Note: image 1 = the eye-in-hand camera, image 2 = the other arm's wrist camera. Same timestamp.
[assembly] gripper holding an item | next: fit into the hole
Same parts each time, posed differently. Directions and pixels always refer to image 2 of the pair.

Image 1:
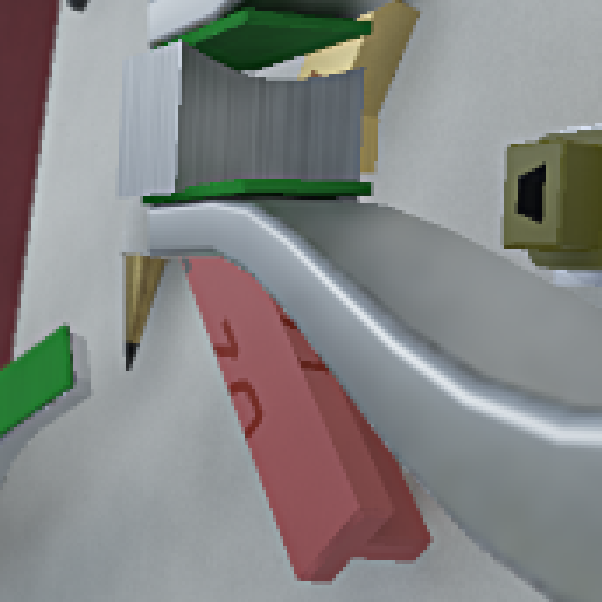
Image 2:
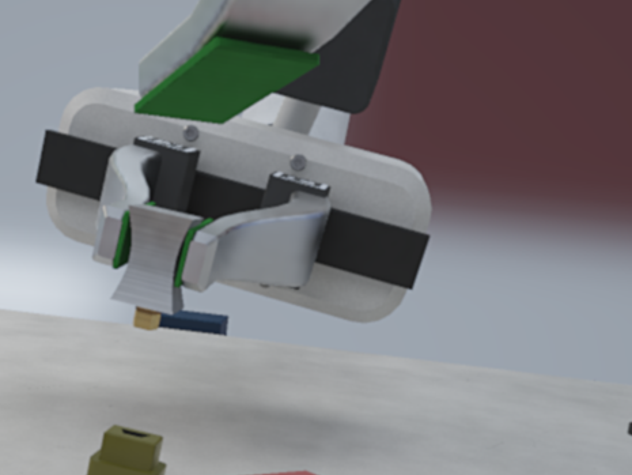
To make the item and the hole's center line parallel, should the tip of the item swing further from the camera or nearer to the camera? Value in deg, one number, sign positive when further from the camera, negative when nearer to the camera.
-3
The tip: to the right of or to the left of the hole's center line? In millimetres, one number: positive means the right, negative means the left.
-3
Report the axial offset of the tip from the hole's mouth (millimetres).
24

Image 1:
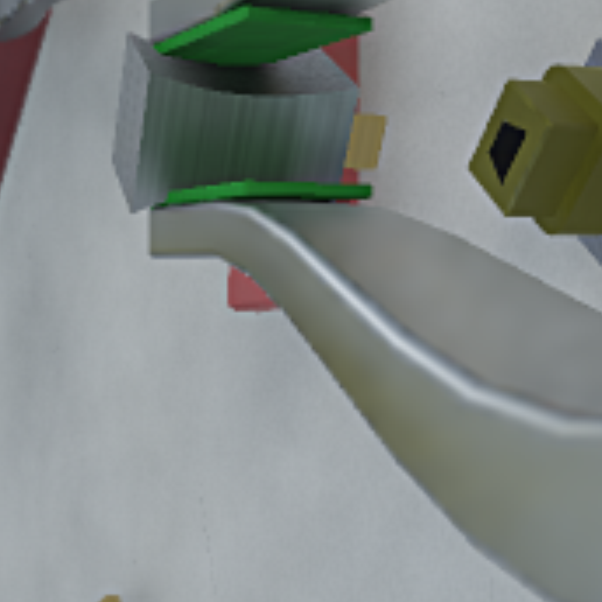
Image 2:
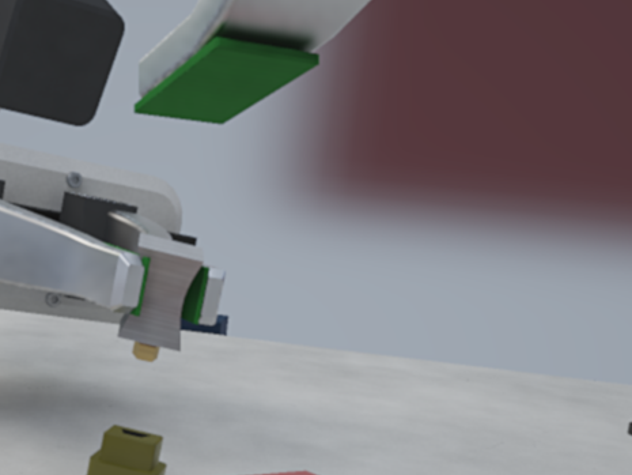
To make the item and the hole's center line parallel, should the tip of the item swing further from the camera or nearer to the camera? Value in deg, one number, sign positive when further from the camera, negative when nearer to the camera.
-9
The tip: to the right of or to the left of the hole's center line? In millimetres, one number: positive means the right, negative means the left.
-1
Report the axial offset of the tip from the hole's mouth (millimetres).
17
